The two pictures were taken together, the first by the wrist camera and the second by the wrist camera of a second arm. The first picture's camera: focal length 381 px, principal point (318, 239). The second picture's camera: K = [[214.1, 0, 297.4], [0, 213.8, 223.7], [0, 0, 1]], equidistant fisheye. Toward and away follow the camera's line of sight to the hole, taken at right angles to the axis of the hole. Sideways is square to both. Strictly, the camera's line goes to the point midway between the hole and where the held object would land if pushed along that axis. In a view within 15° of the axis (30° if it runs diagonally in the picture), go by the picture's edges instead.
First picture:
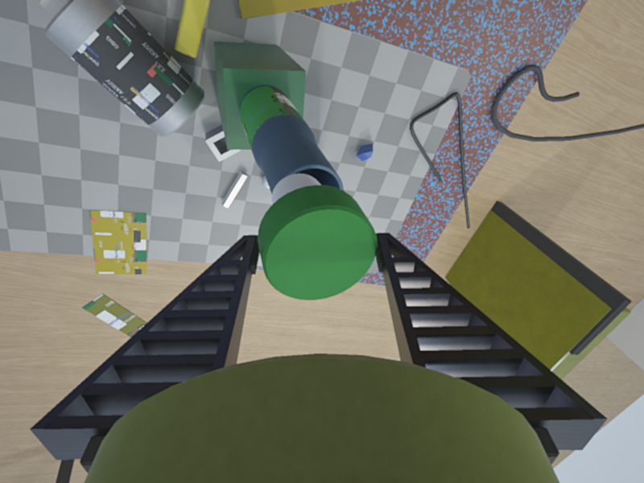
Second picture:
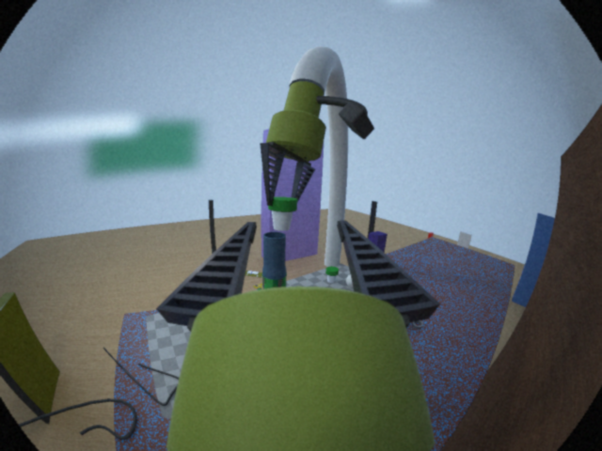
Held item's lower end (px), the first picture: (297, 197)
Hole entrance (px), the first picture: (310, 197)
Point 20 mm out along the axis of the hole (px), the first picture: (322, 220)
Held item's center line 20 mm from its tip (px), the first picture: (307, 221)
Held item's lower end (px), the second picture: (281, 228)
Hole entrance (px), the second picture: (274, 234)
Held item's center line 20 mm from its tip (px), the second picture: (282, 215)
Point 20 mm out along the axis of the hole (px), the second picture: (274, 221)
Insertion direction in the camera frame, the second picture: [-0.04, 0.97, 0.26]
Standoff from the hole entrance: 9 mm
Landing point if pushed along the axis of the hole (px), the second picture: (281, 234)
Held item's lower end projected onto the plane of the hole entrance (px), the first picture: (292, 187)
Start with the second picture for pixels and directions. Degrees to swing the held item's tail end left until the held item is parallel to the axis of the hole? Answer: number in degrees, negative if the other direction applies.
1
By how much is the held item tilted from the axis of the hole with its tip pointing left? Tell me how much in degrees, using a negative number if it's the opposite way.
1
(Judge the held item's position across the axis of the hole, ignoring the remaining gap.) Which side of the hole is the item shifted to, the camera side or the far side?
The far side, 2 mm.
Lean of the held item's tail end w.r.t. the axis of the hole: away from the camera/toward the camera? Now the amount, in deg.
Away, 1°
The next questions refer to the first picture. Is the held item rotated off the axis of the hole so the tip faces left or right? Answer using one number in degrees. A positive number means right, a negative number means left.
1
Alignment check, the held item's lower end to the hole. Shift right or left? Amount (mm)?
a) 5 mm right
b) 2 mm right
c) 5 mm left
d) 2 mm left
a
